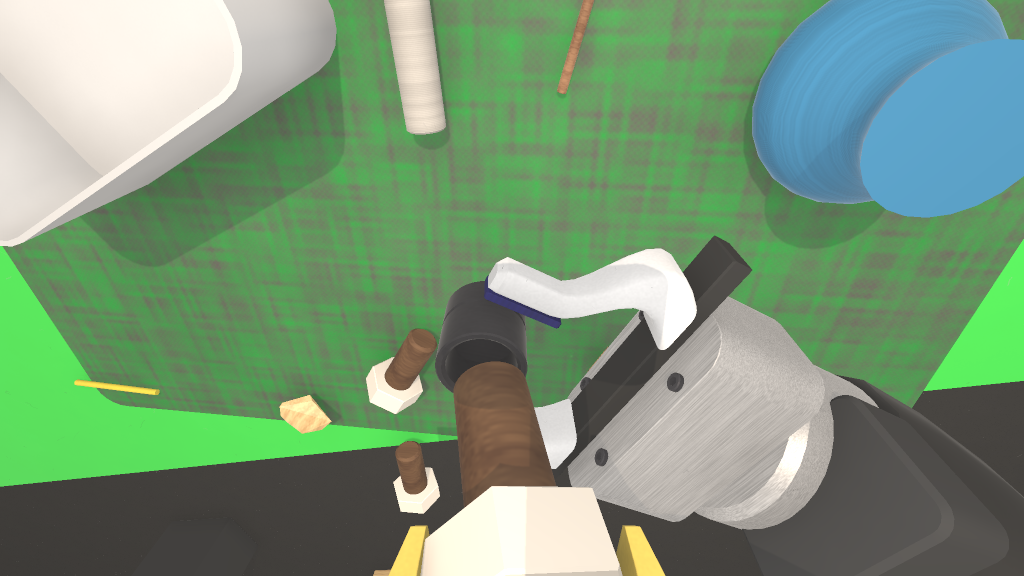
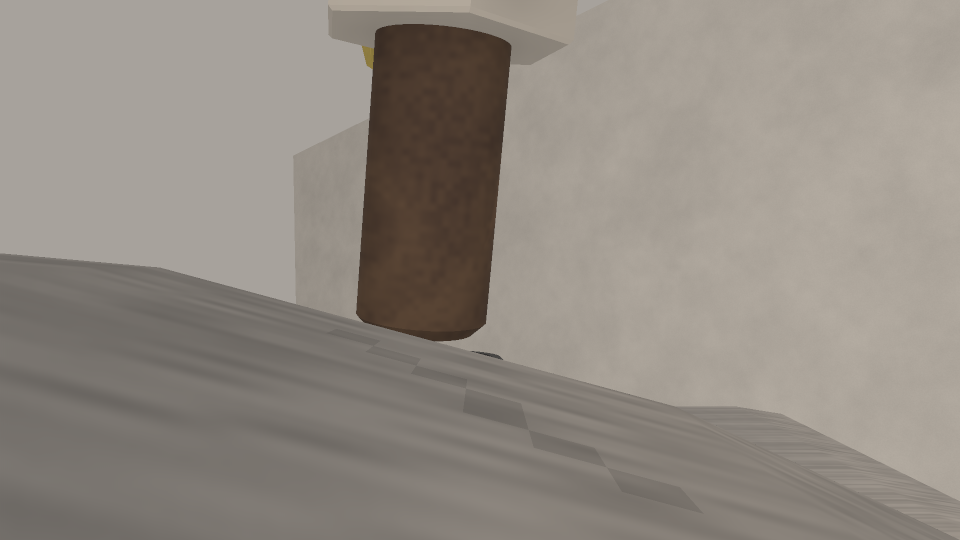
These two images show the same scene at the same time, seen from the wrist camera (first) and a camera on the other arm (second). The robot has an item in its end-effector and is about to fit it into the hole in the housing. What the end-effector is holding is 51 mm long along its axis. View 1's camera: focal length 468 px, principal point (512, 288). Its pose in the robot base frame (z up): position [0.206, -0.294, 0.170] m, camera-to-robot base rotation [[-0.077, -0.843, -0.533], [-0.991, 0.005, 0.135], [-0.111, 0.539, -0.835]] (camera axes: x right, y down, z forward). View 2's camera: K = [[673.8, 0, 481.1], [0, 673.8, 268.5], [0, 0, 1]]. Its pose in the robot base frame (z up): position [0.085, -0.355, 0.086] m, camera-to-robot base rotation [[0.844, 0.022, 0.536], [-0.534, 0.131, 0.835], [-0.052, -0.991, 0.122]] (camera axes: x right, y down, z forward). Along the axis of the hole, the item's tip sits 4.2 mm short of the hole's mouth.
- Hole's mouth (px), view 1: (481, 369)
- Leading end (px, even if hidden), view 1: (489, 385)
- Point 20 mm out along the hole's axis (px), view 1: (475, 435)
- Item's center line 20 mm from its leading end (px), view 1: (502, 453)
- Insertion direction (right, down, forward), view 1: [0.00, -0.55, 0.84]
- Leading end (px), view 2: (420, 328)
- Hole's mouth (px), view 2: (421, 357)
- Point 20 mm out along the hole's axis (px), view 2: (421, 213)
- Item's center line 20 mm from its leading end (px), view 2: (432, 180)
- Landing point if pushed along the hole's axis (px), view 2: (420, 359)
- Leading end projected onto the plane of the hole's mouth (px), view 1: (490, 372)

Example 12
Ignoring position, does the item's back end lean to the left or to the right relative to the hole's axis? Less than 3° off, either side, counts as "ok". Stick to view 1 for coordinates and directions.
Right

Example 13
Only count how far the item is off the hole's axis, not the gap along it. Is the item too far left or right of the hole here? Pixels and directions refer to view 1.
right

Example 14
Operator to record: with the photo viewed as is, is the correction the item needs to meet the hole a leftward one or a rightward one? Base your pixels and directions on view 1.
Leftward

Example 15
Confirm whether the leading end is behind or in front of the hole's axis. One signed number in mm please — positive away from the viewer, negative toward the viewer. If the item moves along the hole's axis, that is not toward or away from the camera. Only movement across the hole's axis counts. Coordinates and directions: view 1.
+0.9

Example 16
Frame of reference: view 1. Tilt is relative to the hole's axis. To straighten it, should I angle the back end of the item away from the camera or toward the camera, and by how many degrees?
Away from the camera, 2 degrees

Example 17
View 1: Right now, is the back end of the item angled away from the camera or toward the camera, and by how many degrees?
Toward the camera, 2 degrees
